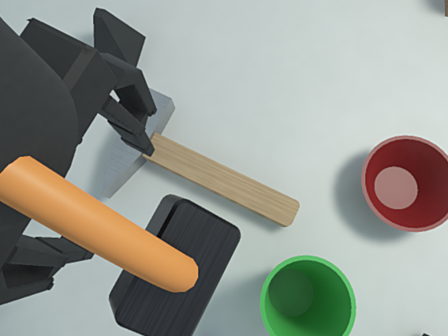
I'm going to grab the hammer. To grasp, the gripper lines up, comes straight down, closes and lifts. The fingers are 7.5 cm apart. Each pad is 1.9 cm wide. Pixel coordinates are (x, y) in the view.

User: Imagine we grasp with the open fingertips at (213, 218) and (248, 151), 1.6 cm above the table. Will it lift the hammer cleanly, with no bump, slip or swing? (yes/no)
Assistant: no
